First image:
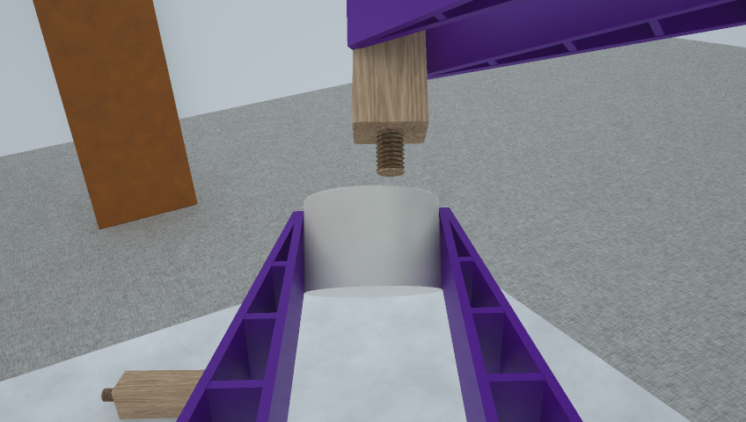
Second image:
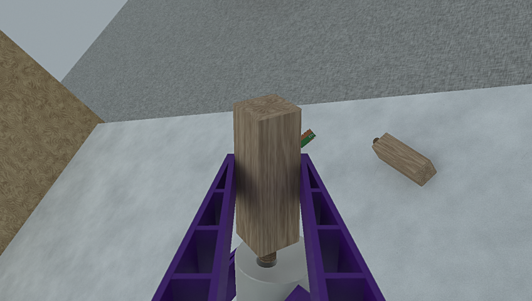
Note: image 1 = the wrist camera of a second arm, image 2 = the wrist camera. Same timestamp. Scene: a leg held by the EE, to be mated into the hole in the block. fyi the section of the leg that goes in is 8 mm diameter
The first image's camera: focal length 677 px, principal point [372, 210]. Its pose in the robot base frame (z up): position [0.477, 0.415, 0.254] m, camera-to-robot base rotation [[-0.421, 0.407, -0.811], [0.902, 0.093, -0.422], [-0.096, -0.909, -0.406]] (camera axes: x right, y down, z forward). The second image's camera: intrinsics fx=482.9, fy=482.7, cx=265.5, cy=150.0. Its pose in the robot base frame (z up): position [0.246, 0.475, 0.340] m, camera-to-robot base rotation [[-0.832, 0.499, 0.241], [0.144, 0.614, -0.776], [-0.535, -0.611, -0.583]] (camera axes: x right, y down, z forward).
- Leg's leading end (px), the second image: [267, 257]
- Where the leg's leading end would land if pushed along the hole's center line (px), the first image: [391, 193]
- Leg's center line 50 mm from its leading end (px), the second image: [267, 157]
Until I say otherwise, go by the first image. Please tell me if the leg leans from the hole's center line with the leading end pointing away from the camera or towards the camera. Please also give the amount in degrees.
0°
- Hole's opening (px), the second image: [267, 260]
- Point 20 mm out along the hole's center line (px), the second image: [266, 223]
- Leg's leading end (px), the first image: [390, 173]
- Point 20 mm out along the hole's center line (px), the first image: [373, 127]
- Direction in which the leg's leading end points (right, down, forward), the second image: [0.01, 0.88, 0.47]
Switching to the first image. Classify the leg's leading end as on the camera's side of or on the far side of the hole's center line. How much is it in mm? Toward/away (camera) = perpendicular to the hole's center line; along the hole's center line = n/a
Camera's side, 2.4 mm
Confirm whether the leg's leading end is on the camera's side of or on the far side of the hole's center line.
Camera's side
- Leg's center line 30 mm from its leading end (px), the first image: [388, 70]
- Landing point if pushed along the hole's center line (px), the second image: [267, 267]
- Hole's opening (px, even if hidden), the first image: [375, 196]
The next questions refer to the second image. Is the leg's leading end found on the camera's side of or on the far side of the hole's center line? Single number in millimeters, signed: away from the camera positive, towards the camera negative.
-5.0
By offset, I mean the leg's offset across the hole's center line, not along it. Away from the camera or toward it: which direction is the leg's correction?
Away from the camera.
